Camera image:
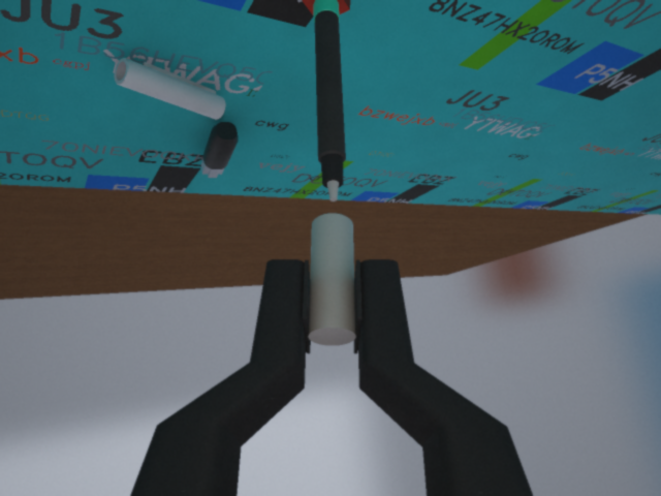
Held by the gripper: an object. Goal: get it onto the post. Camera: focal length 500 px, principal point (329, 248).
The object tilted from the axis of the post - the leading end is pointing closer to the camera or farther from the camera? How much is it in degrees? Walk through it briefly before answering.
If it were straight, the object would be seen about 64° from end-on
It's seen about 55° from end-on
Its back end leans 64 - 55 = 9° closer to the camera, so its leading end points farther from the camera
=> 9° farther
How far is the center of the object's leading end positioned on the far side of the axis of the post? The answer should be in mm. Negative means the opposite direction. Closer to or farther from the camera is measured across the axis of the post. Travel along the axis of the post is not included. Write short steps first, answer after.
Leading end at (332, 224), post at (333, 199)
Gap along the axis ≈ 6.2 mm
Pushed straight on, it lands at (331, 205)
Its miss has a component of 5.7 px farther from the camera
Scale that way ≈ 1.71 px/mm
Offset = 5.7 / 1.71 = 3.3 mm
=> 3.3
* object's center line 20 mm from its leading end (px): (332, 287)
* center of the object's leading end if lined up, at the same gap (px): (334, 219)
